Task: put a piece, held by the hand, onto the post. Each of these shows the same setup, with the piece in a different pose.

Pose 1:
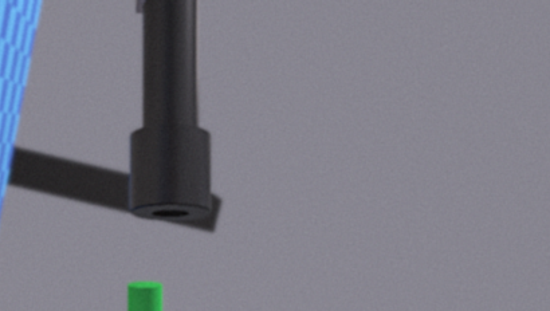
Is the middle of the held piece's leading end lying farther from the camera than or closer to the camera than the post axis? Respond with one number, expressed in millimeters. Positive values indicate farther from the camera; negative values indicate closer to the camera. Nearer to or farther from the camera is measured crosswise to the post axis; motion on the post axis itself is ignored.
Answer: 1.2
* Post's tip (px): [144, 284]
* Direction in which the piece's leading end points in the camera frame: [0.00, 1.00, -0.07]
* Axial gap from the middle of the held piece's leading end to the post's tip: 10.4 mm

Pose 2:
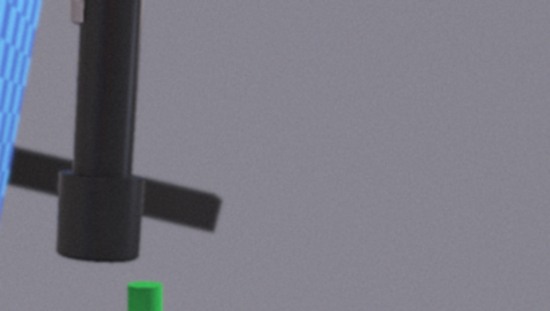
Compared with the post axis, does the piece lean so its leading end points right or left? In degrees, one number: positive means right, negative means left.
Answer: -4
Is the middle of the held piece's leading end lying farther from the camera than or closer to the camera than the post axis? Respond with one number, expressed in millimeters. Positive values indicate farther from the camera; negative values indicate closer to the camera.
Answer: -2.2
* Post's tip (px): [144, 284]
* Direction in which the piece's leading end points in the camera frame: [-0.07, 0.97, 0.25]
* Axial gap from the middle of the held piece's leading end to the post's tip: 4.7 mm

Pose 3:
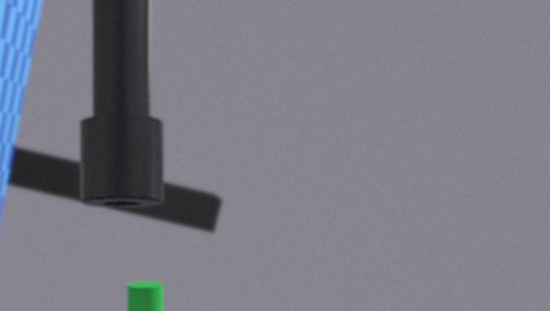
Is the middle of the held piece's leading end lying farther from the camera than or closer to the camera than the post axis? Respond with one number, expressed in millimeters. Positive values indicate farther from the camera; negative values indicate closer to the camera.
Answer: -0.1
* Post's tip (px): [144, 284]
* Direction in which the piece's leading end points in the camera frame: [0.00, 1.00, 0.04]
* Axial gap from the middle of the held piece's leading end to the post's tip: 12.0 mm

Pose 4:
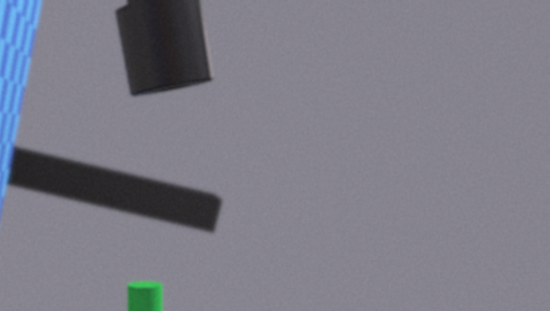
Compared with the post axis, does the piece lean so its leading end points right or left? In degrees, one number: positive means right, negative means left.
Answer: 11
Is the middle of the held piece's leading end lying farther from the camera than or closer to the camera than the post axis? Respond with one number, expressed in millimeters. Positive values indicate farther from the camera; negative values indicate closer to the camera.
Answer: 1.3
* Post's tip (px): [144, 284]
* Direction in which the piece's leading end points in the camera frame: [0.18, 0.96, 0.22]
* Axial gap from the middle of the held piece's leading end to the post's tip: 28.2 mm

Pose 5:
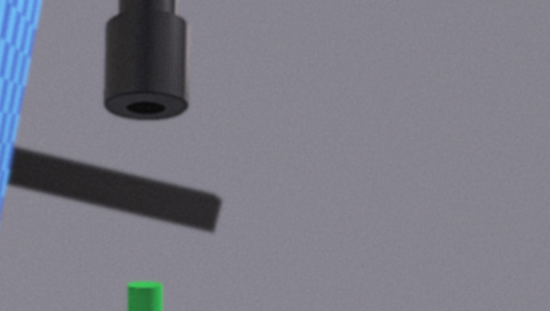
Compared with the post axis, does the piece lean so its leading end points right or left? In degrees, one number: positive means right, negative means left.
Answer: -1
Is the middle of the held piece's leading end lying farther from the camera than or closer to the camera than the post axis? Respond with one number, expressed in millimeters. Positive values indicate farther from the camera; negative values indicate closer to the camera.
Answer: -0.1
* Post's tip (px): [144, 284]
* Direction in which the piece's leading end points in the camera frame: [-0.02, 1.00, -0.06]
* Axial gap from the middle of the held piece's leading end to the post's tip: 25.5 mm
